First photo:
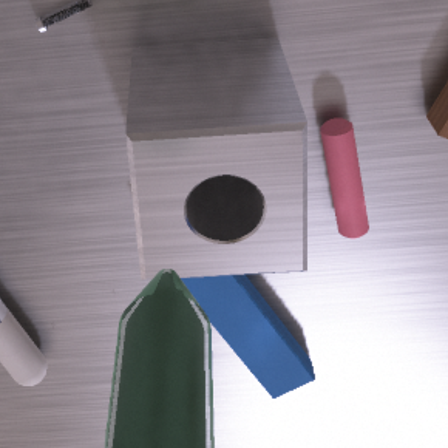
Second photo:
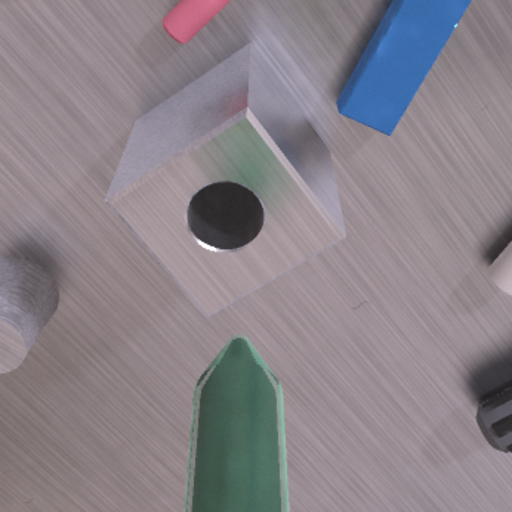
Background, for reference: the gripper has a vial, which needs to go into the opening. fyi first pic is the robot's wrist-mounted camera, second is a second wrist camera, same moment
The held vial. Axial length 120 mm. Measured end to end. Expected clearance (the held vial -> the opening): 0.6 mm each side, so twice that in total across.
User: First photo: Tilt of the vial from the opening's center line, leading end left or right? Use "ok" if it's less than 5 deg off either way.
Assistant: ok
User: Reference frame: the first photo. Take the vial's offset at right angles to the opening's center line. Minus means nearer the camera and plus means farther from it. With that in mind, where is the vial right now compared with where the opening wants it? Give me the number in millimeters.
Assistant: -5.0 mm
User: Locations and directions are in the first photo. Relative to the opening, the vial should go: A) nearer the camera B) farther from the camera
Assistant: B
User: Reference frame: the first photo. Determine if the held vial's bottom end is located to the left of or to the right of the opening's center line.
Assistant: Left
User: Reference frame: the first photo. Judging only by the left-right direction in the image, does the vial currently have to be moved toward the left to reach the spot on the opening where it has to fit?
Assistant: No
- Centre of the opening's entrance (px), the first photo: [225, 210]
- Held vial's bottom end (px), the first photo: [167, 277]
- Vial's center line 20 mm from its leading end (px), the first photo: [164, 342]
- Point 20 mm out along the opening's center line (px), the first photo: [231, 259]
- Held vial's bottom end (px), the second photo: [239, 342]
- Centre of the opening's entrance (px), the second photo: [225, 217]
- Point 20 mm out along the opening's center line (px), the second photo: [221, 259]
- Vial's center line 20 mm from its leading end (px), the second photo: [238, 407]
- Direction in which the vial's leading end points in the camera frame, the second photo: [0.01, -0.45, 0.89]
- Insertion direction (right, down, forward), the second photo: [0.03, -0.42, 0.91]
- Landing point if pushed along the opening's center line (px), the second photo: [242, 266]
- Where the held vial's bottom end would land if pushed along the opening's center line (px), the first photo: [166, 196]
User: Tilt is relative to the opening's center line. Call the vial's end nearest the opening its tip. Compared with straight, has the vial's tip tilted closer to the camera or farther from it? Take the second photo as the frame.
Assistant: Closer to the camera.
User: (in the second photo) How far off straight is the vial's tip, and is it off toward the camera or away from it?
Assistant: 2°, toward the camera
